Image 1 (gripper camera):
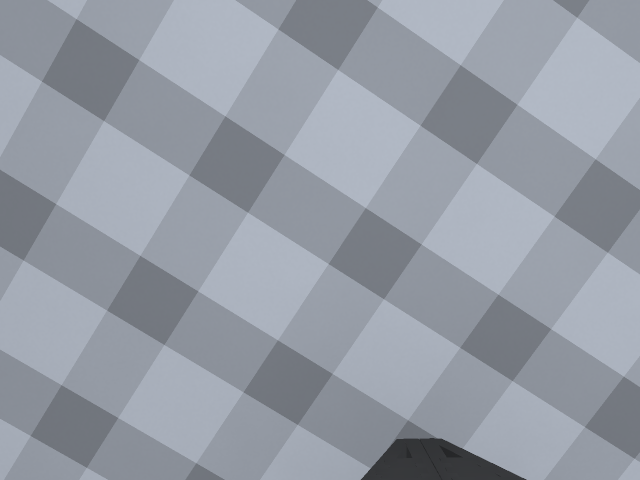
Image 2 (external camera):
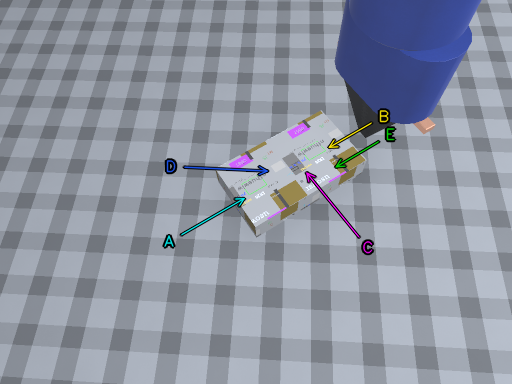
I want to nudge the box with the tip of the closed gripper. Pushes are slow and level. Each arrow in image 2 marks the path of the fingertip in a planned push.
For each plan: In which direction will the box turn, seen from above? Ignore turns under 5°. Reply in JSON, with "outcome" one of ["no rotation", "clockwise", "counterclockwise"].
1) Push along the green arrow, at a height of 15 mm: {"outcome": "clockwise"}
